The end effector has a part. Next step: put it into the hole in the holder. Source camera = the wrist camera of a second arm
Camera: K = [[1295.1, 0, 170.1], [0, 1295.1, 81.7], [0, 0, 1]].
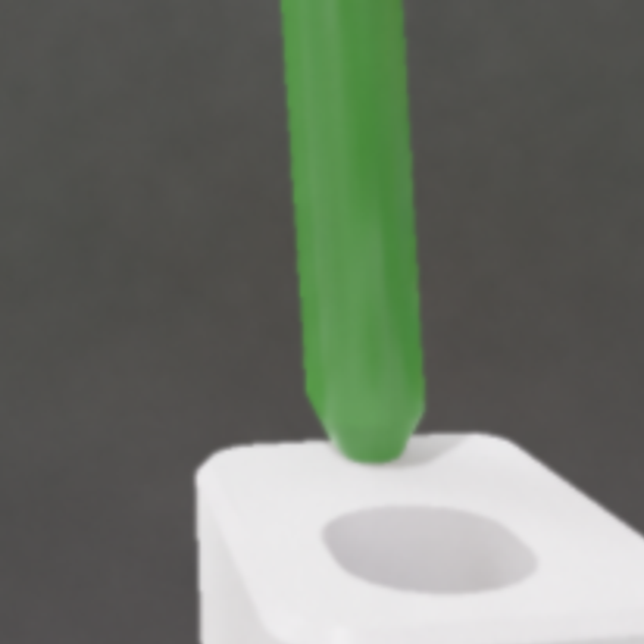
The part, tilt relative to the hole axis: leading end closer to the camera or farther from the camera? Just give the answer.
farther
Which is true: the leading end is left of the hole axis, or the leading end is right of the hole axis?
left
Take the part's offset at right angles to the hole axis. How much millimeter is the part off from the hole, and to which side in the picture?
3.9 mm to the left
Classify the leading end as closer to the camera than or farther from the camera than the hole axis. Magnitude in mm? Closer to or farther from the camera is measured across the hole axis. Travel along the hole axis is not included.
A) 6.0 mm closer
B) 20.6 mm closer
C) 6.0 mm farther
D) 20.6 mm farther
D
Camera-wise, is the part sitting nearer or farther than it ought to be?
farther
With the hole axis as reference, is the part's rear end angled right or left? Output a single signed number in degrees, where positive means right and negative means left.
-2
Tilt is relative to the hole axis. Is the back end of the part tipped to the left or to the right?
left
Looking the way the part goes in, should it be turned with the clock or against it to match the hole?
With it
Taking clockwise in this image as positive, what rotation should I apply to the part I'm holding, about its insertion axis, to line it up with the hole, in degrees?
+6°
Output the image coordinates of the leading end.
[367, 447]
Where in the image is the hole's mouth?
[425, 545]
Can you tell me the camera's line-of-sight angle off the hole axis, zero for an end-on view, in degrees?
71°
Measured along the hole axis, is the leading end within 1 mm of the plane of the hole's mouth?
yes
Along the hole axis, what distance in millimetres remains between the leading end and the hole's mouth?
0.6 mm
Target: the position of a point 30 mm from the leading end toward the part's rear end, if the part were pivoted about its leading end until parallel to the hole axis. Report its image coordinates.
[356, 76]
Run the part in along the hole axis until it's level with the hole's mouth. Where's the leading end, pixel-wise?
[367, 454]
